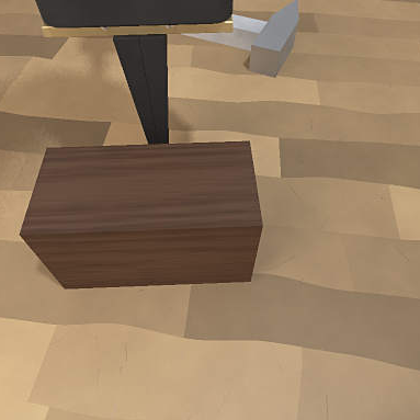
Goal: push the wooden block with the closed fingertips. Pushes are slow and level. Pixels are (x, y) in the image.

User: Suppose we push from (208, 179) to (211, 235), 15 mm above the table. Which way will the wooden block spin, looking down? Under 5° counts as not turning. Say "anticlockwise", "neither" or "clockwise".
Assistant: clockwise
